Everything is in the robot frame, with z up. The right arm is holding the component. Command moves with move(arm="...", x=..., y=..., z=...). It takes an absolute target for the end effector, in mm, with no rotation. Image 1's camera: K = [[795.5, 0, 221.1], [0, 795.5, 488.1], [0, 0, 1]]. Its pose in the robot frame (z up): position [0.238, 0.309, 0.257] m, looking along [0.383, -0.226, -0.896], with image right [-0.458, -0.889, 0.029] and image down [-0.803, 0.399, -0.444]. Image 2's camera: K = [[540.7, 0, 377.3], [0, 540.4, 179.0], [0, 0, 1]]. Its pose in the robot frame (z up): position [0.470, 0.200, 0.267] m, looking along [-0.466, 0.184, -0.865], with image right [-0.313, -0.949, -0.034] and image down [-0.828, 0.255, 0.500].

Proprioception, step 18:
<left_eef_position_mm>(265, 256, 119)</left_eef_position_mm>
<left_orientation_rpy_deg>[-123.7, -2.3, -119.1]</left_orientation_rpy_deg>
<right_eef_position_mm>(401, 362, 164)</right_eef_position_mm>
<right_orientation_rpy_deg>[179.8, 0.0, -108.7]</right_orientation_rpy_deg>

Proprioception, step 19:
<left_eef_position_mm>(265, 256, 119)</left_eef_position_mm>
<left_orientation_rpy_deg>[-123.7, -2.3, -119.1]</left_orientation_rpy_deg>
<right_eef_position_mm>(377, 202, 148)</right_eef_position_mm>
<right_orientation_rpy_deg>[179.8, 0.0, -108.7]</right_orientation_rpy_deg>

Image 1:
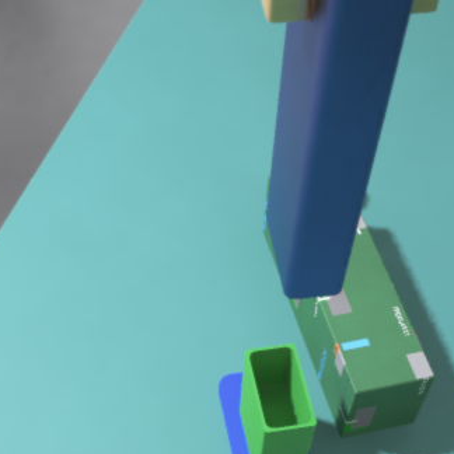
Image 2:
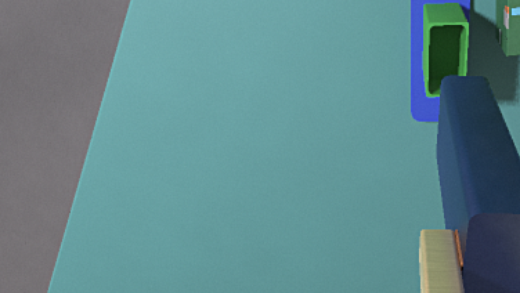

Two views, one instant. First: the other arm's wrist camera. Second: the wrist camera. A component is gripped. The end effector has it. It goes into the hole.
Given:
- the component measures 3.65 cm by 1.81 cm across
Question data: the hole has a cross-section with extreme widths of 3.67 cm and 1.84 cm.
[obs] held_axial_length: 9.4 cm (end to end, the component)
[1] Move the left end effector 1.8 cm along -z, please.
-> move(arm="left", x=265, y=256, z=101)

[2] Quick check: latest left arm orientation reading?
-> [-123.7, -2.3, -119.1]

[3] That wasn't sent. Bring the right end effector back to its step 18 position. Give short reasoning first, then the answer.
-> Now at (377, 202, 148)
Move by (24, 160, 16)
x: 377 + 24 = 401
y: 202 + 160 = 362
z: 148 + 16 = 164
Answer: move(arm="right", x=401, y=362, z=164)

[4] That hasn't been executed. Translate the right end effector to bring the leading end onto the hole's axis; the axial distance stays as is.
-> move(arm="right", x=377, y=202, z=148)
